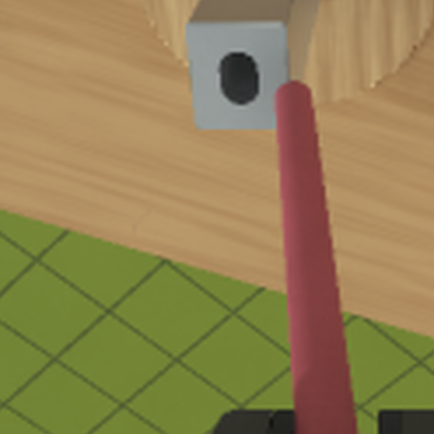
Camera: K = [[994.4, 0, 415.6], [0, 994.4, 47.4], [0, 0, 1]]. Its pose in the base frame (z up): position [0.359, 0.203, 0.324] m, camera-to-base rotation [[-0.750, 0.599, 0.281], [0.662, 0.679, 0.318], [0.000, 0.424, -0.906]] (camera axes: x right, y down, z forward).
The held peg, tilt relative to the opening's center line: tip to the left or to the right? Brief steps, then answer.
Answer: Tip at (294, 106)
50 mm back along its center line: (313, 305)
If it were straight, that would be at (246, 312)
The difference has a component of 62.5 px to the right
At about 8.6 px/mm, that's 62.5 / 8.6 = 7.3 mm
Its back end leans asin(7.3 / 50) = 8° that way, so its tip points to the left
Answer: Left
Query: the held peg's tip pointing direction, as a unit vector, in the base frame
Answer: [0.12, -0.10, -0.99]
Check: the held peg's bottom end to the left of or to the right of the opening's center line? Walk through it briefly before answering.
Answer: Tip at (294, 106), opening at (239, 78)
Gap along the axis ≈ 5.8 mm
Pushed straight in, it lands at (298, 89)
Its miss has a component of 59.4 px to the right
Scale that way ≈ 6.06 px/mm
Offset = 59.4 / 6.06 = 9.8 mm
Answer: Right
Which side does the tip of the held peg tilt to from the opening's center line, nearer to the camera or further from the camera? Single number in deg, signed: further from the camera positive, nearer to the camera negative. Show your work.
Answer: Tip at (294, 106)
50 mm back along its center line: (313, 305)
If it were straight, that would be at (246, 312)
The difference has a component of 19.5 px nearer to the camera
At about 6.86 px/mm, that's 19.5 / 6.86 = 2.8 mm
Its back end leans asin(2.8 / 50) = 3° that way, so its tip points further from the camera
Answer: 3
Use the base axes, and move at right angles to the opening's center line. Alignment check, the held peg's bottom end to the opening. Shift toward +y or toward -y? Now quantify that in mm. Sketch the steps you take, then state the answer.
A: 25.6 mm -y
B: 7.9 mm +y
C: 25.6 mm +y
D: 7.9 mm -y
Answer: Move to the right ≈ -9.8 mm, along [-0.51, 0.86, 0.00]
Move further from the camera ≈ 1.0 mm, along [0.86, 0.51, 0.00]
y: -9.8 × 0.86 + 1.0 × 0.51 = -7.9 mm
Answer: D
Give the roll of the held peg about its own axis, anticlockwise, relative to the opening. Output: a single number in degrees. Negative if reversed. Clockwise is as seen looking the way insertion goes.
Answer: 0
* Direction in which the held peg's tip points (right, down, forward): [-0.16, -0.41, 0.90]
